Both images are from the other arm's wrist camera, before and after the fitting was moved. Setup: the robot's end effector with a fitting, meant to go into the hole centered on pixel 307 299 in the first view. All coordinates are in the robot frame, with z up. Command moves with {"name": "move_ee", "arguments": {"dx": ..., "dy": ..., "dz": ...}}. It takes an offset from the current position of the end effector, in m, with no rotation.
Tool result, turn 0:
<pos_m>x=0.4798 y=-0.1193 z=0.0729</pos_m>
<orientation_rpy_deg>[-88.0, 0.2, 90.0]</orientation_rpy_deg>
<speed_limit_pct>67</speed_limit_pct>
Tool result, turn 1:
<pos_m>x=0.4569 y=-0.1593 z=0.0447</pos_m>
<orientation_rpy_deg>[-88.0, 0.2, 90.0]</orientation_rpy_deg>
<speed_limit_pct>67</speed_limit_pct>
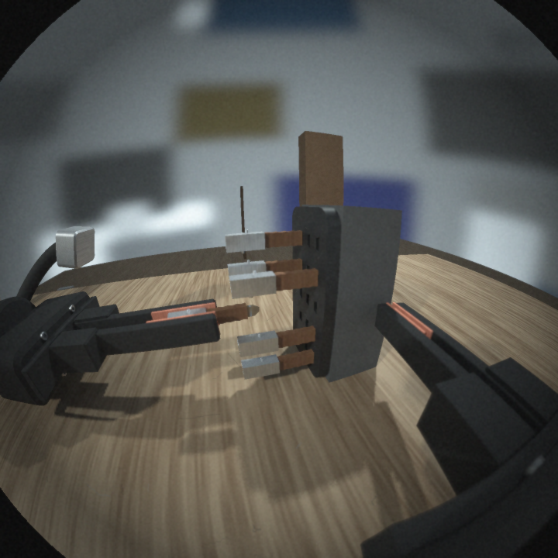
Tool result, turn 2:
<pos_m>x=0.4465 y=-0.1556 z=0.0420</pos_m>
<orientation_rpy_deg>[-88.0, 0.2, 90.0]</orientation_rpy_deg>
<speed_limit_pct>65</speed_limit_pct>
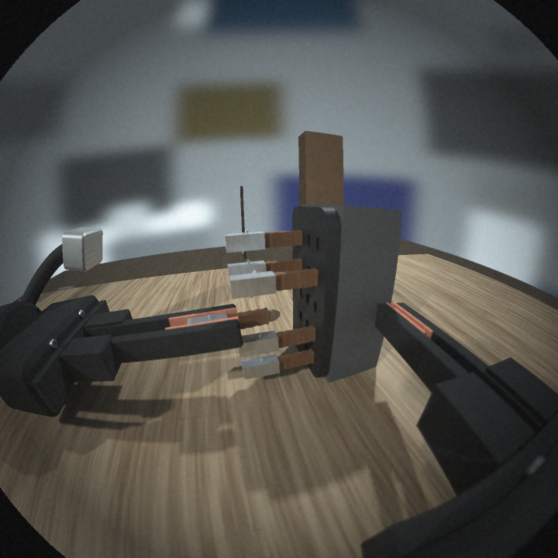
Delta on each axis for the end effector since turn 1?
x=-0.0104 y=0.0037 z=-0.0027
